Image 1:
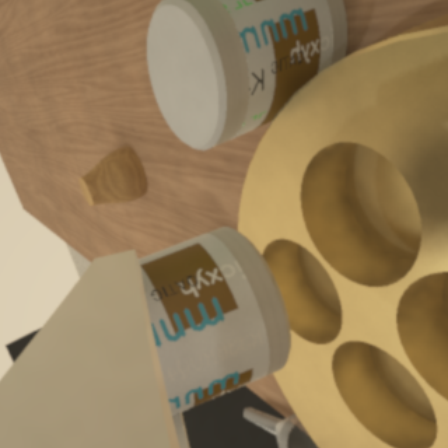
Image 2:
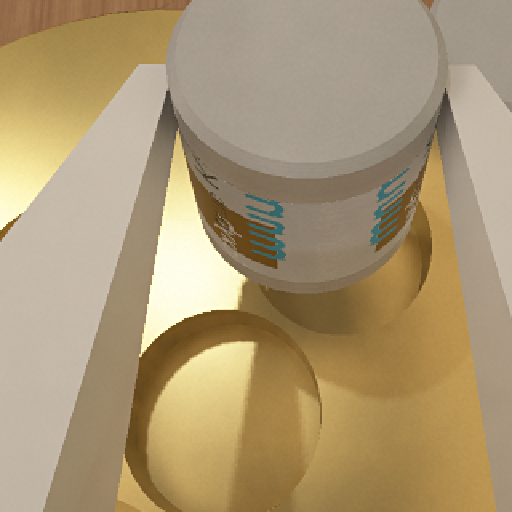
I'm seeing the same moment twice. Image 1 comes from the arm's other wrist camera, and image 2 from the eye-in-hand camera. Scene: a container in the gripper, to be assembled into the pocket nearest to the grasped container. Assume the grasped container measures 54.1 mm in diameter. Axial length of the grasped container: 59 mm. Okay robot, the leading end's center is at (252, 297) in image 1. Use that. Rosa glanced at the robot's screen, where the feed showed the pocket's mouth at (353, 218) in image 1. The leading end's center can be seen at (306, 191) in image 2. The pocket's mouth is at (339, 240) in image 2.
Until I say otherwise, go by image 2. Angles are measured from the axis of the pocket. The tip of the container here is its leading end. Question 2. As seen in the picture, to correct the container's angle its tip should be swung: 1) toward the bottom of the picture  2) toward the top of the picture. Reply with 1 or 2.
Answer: 2
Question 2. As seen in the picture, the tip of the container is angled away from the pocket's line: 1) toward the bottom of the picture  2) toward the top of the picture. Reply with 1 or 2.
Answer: 1
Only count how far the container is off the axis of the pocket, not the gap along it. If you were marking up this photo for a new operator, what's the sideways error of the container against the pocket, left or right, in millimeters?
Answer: Left, 9.9 mm
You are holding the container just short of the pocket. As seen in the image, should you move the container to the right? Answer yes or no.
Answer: Yes
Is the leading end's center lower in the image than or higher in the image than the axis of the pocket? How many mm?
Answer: Lower, 0.5 mm
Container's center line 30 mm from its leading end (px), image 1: (175, 329)
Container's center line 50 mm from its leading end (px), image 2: (306, 74)
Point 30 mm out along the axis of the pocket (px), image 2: (343, 210)
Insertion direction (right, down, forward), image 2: [0.01, 0.44, 0.90]
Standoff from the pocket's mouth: 47.9 mm
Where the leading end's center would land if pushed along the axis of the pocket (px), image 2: (307, 242)
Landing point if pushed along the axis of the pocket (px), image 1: (354, 242)
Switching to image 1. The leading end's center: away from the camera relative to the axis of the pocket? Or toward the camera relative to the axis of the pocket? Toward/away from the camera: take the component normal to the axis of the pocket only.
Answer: Away
